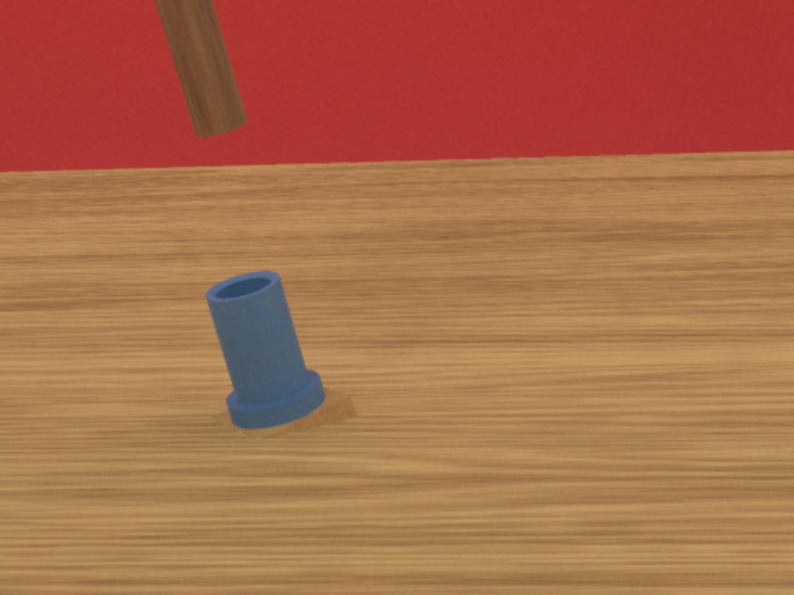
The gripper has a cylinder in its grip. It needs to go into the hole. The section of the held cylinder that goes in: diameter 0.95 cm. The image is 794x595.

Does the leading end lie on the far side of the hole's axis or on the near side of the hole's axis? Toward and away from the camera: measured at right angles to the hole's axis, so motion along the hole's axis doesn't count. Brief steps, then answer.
Leading end at [221, 127], hole at [242, 286]
Gap along the axis ≈ 28.1 mm
Pushed straight in, it lands at [264, 273]
Its miss has a component of 6.5 px to the far side
Scale that way ≈ 1.66 px/mm
Offset = 6.5 / 1.66 = 3.9 mm
Answer: far side
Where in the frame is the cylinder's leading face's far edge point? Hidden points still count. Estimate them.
[219, 121]
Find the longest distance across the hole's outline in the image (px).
57 px
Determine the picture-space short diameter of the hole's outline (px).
17 px
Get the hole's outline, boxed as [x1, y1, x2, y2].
[215, 274, 269, 297]
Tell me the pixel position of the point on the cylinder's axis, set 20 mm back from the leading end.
[189, 19]
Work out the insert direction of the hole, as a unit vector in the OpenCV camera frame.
[0.22, 0.89, 0.40]
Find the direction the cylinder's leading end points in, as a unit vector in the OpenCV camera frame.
[0.23, 0.89, 0.40]
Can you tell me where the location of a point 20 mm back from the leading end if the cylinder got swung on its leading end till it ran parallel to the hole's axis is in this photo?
[190, 18]
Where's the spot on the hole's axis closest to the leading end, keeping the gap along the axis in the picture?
[199, 139]
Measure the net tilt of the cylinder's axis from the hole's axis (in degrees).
1 degree
